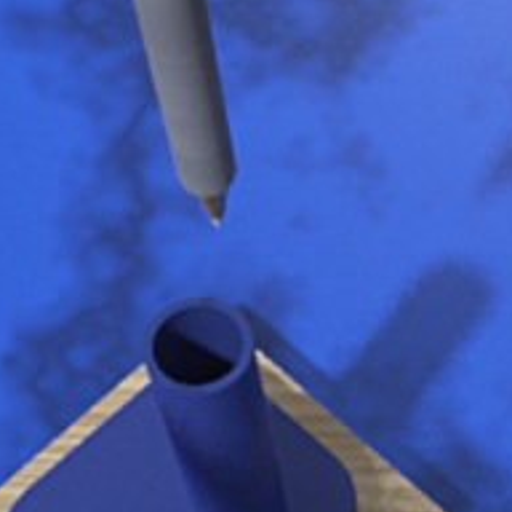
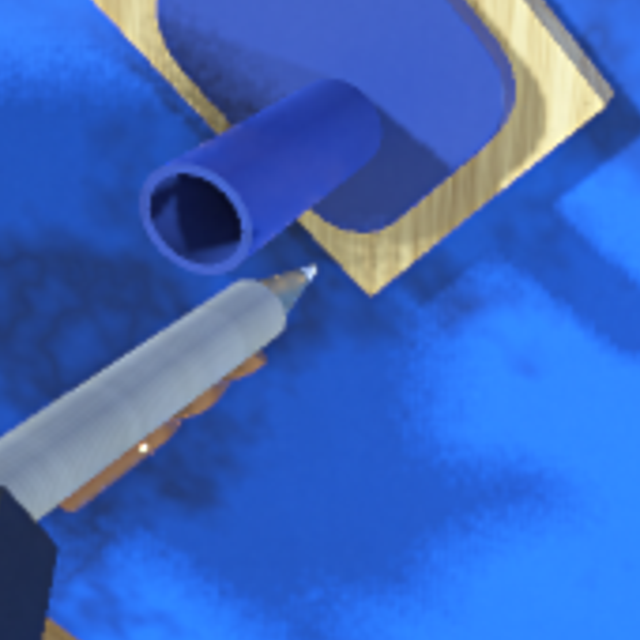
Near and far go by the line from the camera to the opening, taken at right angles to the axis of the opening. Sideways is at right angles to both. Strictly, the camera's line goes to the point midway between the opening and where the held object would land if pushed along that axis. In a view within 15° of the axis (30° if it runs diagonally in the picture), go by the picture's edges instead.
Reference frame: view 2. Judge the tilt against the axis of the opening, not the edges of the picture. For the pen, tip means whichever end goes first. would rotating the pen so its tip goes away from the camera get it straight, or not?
yes
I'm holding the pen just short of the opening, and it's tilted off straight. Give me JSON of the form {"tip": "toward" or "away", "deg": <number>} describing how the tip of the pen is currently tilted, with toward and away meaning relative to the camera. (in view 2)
{"tip": "toward", "deg": 6}
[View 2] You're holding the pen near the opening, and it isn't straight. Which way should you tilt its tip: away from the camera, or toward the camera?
away
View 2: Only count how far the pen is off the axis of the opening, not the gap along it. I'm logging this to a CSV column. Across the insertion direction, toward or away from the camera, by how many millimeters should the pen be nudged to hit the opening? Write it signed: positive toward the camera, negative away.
-10
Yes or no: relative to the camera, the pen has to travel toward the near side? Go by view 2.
No
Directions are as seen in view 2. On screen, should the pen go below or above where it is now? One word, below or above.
above
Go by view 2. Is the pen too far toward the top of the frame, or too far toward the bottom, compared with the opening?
Too far toward the bottom
